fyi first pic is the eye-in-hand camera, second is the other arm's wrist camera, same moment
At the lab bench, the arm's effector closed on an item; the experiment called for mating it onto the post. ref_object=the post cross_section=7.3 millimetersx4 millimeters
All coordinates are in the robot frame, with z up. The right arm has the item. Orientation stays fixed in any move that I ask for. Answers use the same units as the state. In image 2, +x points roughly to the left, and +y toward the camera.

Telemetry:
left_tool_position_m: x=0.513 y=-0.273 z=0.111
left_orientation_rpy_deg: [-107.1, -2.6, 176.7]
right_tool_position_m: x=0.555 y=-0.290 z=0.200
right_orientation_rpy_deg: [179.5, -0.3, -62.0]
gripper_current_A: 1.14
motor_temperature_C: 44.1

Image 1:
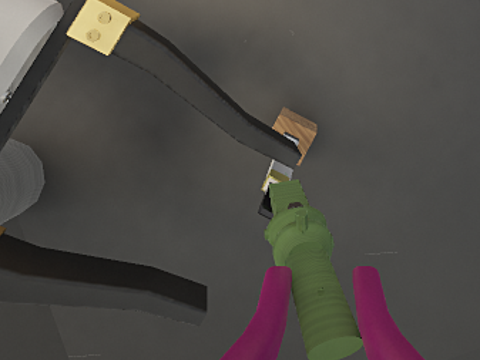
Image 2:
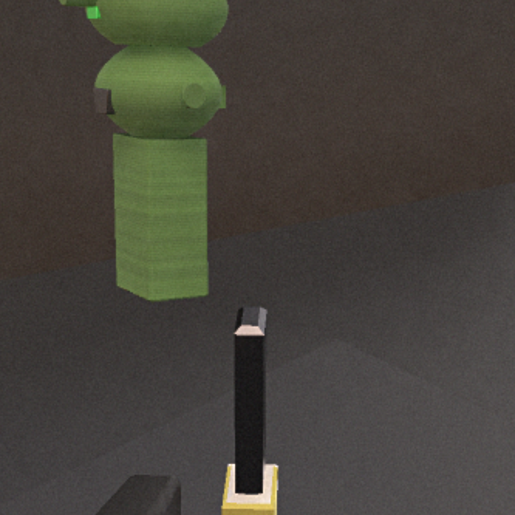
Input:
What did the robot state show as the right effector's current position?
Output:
x=0.555 y=-0.290 z=0.200
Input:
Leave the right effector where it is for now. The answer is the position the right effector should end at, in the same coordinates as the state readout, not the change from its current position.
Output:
x=0.555 y=-0.290 z=0.200
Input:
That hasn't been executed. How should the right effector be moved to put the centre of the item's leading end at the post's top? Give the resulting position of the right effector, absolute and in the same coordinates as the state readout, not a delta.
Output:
x=0.543 y=-0.288 z=0.197
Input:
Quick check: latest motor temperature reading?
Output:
44.1 C
